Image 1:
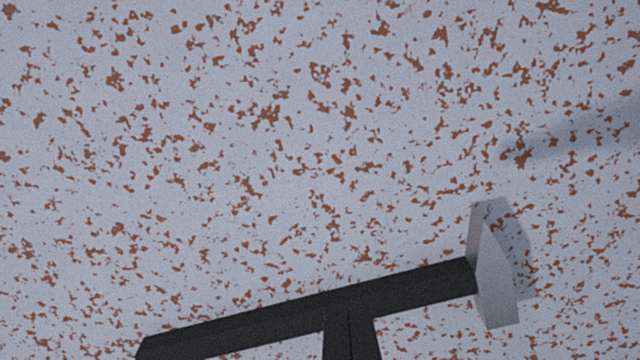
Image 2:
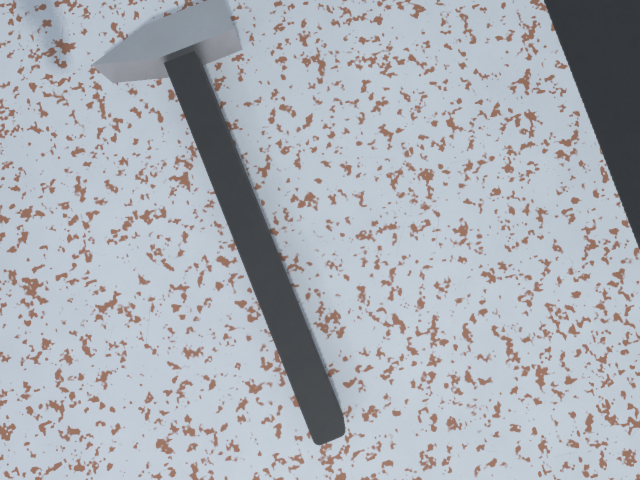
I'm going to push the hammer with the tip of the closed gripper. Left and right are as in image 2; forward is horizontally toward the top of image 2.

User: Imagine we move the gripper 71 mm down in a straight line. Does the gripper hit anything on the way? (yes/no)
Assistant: no
